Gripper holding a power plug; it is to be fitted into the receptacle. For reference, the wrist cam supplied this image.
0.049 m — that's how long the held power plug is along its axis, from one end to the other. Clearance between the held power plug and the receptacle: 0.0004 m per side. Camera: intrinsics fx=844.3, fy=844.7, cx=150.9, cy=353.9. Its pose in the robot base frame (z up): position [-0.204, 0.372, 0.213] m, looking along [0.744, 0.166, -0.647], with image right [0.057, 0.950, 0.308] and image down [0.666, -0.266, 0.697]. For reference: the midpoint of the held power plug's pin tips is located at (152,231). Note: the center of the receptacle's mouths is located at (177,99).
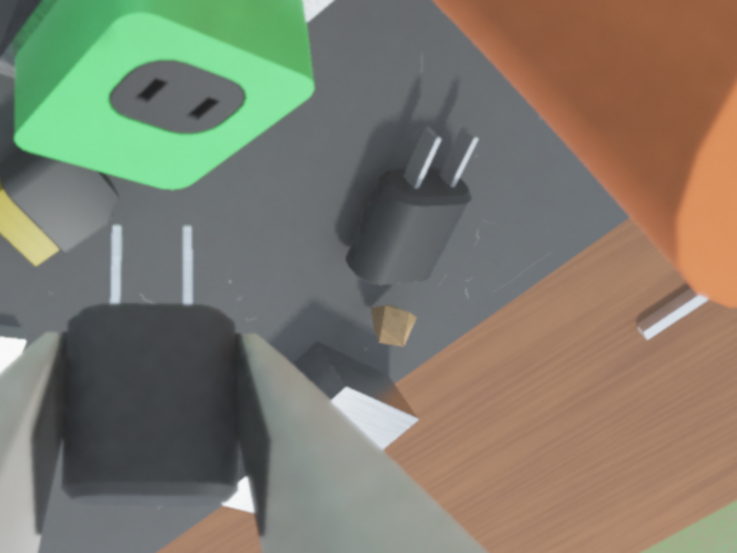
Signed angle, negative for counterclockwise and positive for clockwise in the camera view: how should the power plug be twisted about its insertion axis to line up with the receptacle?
33°
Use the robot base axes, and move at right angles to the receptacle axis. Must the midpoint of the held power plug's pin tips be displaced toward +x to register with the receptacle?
Yes
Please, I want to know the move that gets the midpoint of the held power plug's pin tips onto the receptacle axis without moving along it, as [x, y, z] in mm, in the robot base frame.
[5.7, 6.8, -0.7]
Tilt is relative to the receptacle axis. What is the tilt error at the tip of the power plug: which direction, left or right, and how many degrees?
Right, 3°
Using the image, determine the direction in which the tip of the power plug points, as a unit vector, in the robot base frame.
[-0.42, 0.31, -0.85]
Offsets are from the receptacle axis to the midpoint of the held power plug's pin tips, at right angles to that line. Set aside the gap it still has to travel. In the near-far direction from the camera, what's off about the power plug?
It's too near the camera.
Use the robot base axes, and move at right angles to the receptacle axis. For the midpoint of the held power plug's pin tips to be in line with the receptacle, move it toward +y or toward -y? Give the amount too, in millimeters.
+y, 6.8 mm
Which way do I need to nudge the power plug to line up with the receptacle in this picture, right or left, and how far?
Right, 6.3 mm
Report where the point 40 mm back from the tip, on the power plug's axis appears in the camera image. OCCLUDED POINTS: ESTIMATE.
(150,447)
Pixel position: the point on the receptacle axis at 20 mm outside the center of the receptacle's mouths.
(183,188)
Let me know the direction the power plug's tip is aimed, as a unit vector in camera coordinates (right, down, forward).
[0.01, -0.96, 0.29]
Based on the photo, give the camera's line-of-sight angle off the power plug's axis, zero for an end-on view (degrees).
65 deg
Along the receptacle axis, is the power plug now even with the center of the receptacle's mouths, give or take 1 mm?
No
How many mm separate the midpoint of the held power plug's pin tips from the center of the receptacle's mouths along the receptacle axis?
31.7 mm
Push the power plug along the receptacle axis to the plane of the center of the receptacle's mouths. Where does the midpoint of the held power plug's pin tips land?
(144,83)
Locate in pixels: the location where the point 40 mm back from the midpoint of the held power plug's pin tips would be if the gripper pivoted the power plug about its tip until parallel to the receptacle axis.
(162,446)
